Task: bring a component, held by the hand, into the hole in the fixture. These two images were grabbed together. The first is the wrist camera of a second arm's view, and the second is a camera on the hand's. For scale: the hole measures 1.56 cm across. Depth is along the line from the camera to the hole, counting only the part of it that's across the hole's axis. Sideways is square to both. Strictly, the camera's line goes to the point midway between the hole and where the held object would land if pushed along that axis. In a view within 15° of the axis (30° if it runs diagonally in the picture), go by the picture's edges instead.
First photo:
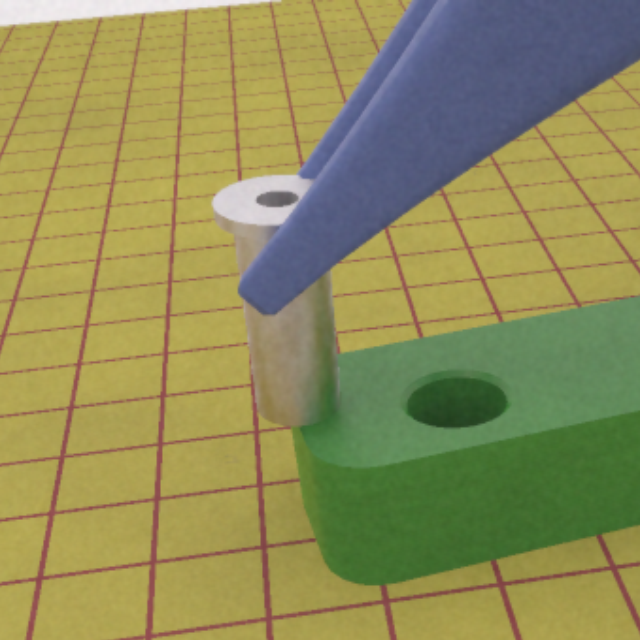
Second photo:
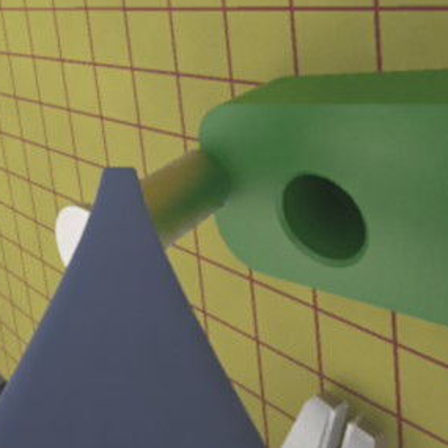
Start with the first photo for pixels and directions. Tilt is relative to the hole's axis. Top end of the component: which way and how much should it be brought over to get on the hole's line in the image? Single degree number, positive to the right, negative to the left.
-2°
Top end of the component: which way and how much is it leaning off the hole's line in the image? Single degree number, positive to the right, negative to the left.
2°
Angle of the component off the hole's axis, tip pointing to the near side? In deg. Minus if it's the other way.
-1
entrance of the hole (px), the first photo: (456, 397)
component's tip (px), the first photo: (299, 403)
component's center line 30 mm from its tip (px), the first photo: (278, 214)
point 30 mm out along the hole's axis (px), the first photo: (447, 209)
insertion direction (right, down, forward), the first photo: [0.05, 0.78, 0.62]
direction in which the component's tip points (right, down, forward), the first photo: [0.00, 0.78, 0.63]
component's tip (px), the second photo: (205, 178)
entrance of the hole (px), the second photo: (318, 219)
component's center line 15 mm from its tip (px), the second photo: (157, 210)
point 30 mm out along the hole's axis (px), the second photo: (211, 311)
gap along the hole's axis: 1 mm
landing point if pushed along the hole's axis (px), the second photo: (209, 176)
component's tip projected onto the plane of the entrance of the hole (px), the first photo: (300, 410)
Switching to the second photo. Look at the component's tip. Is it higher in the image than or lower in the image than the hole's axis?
higher
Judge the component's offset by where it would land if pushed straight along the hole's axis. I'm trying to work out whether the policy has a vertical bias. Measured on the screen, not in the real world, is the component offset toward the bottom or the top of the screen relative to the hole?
Top
